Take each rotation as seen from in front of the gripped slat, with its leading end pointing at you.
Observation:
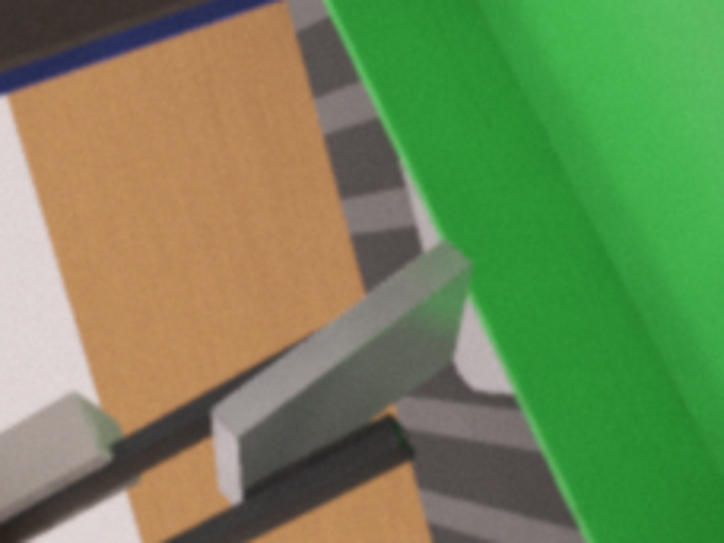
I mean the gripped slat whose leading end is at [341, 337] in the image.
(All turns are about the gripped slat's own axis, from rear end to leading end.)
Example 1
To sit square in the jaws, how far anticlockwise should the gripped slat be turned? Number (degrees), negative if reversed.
-16.2
